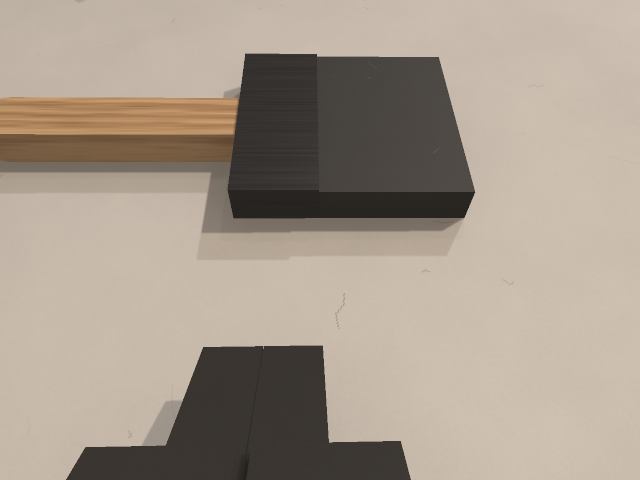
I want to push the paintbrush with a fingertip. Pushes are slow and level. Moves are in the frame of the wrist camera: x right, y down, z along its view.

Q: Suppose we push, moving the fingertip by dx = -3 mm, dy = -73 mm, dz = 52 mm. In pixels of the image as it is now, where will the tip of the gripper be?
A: [274, 116]

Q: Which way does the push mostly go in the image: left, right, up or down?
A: up

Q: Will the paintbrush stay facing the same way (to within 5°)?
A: Yes.

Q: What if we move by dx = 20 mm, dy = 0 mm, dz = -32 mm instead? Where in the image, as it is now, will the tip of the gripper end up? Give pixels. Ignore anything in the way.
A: [365, 435]

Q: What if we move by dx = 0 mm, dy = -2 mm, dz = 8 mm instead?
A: [268, 360]

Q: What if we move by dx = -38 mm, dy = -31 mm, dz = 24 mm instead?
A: [137, 242]
